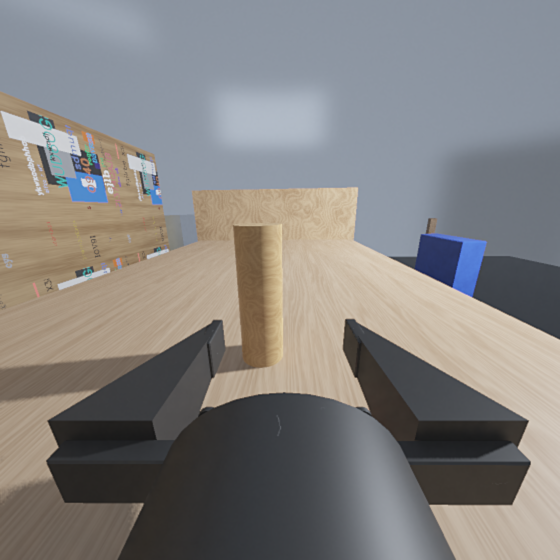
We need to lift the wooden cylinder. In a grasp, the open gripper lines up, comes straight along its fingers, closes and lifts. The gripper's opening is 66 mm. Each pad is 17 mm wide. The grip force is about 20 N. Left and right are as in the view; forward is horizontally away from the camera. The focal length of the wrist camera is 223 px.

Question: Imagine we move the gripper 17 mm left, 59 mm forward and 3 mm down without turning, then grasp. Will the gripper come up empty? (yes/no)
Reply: no
